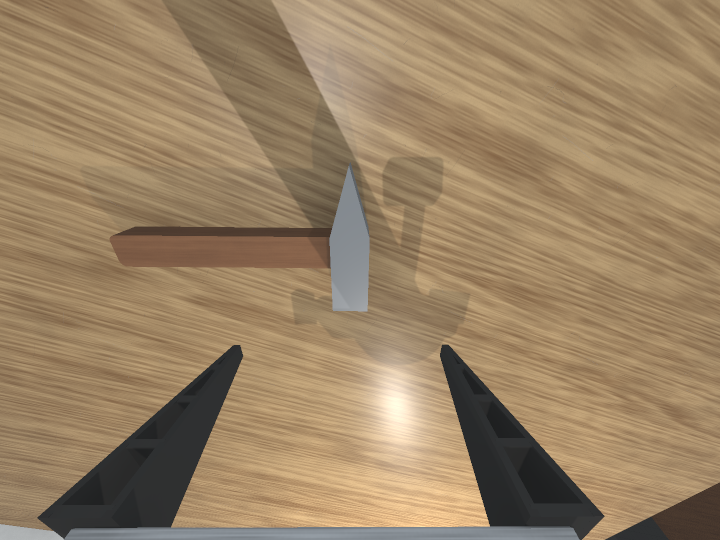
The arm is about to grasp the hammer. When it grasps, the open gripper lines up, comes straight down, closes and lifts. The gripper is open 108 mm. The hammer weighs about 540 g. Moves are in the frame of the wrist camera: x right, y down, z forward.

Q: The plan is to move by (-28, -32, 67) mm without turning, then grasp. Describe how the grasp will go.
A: It swings in the fingers, since they grip too far from its center of mass.
